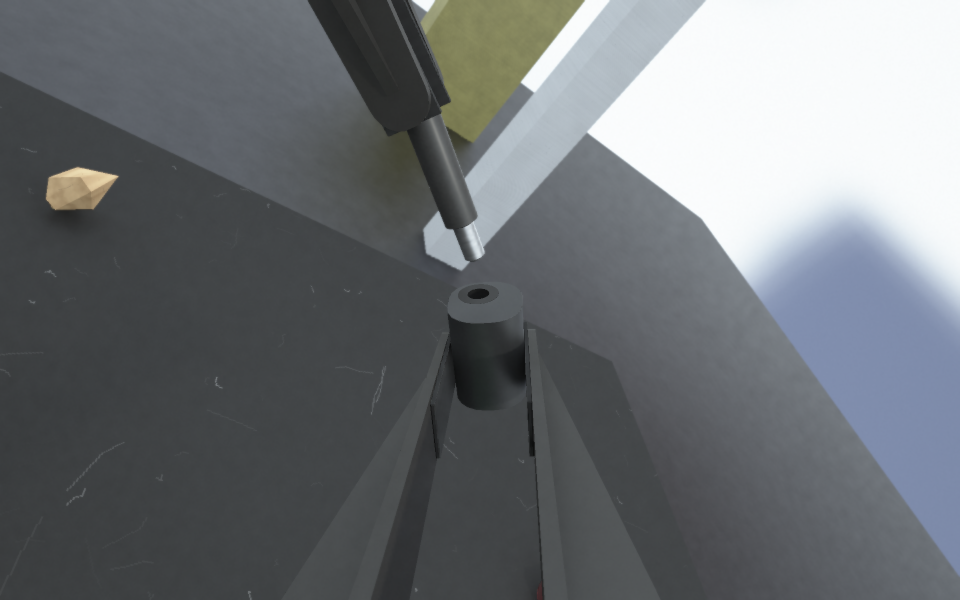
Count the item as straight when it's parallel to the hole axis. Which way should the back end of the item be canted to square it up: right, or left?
It should be canted right.

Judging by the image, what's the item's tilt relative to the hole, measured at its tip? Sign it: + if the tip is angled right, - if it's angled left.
15°
